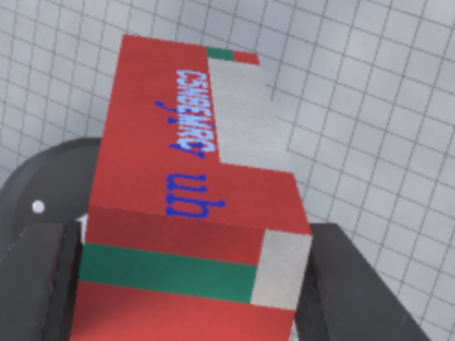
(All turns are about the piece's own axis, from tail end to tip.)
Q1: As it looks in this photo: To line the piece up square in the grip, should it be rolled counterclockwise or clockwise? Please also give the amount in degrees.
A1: 9° counterclockwise
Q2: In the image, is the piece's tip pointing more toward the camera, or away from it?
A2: away
